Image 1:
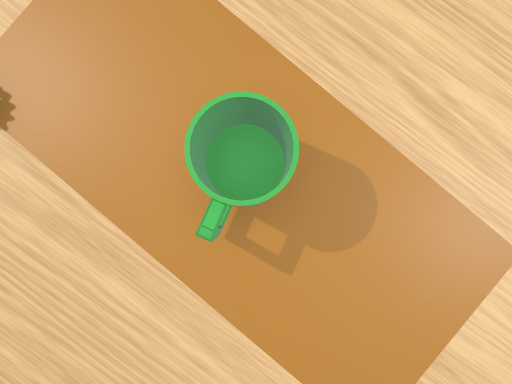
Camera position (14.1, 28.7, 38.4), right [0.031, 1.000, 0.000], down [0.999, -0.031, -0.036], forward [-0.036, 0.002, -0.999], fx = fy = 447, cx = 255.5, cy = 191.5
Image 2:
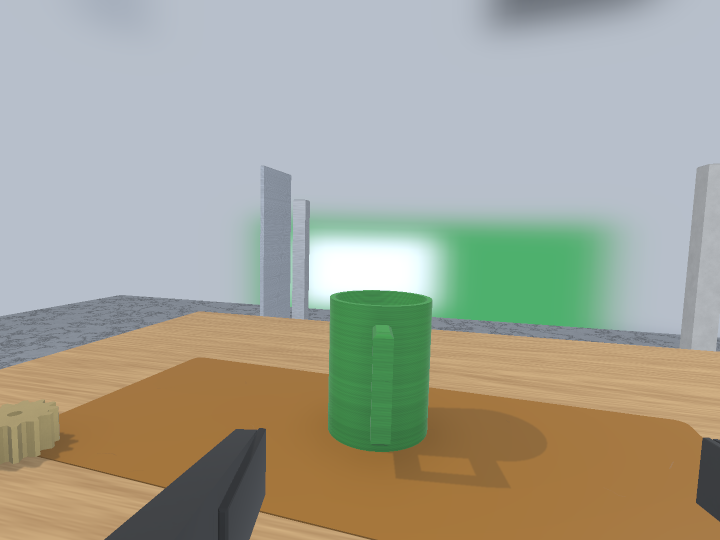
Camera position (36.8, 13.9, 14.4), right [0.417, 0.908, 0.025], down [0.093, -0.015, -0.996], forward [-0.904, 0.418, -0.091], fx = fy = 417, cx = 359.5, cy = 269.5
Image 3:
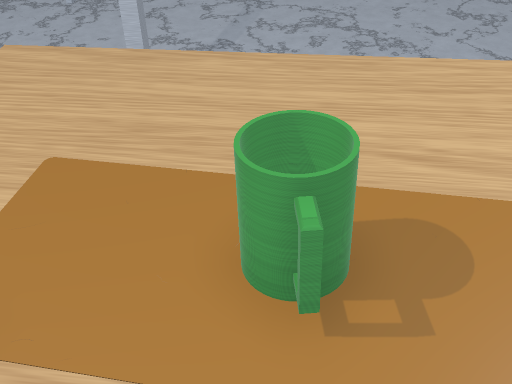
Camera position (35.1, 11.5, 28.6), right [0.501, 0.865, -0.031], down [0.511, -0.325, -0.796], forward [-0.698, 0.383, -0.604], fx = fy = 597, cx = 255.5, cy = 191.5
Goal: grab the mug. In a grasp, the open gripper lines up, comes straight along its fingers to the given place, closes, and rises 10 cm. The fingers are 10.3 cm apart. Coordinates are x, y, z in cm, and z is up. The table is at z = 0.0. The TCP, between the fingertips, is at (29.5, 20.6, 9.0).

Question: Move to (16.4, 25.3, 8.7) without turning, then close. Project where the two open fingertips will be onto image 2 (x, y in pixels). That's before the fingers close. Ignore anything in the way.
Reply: (299, 330) and (479, 335)

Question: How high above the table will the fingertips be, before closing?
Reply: 8.7 cm

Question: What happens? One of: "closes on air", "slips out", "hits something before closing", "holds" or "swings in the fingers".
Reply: closes on air
